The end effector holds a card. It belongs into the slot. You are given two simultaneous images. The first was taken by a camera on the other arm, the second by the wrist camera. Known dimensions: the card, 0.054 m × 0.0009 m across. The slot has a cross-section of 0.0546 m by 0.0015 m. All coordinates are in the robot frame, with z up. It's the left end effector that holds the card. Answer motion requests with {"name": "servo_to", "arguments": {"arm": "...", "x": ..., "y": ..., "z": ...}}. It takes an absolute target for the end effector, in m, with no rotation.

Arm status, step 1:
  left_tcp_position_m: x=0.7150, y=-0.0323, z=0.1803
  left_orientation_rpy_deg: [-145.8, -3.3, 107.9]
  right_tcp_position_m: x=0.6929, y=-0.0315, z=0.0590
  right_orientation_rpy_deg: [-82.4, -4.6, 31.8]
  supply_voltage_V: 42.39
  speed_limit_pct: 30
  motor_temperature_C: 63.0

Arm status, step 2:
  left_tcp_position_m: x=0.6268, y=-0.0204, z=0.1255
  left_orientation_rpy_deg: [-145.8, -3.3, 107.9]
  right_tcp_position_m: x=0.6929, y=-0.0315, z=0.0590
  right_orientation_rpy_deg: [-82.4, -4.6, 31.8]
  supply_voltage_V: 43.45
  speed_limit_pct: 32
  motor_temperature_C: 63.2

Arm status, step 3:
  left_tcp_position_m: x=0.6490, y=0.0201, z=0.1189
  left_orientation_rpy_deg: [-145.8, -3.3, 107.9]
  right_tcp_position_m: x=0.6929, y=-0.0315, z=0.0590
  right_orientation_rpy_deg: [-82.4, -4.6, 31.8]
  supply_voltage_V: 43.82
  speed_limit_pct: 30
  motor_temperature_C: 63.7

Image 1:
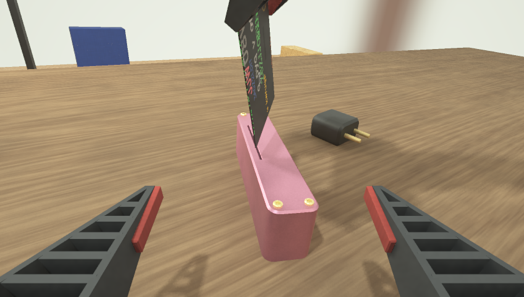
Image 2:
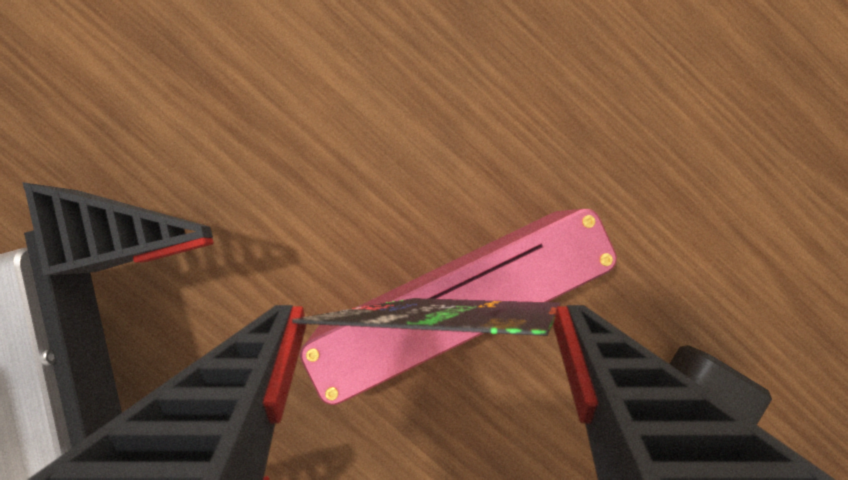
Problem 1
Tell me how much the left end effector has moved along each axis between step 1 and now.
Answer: x=-0.0660, y=0.0524, z=-0.0614

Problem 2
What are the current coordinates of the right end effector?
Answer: x=0.6929, y=-0.0315, z=0.0590
